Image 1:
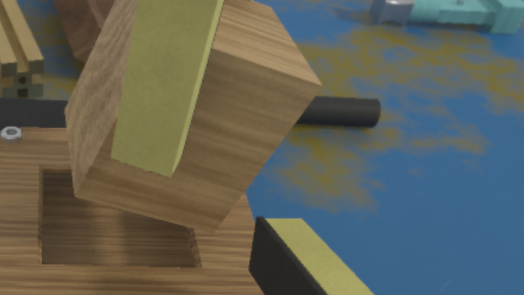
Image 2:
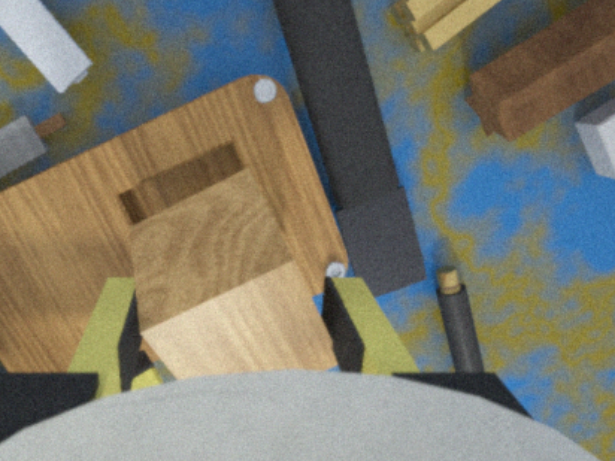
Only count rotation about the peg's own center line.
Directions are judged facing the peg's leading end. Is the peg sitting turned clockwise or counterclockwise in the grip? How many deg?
clockwise, 25°
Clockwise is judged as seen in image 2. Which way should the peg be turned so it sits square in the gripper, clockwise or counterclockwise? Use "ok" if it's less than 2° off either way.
clockwise
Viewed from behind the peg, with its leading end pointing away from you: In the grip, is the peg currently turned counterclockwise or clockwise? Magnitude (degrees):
counterclockwise, 25°
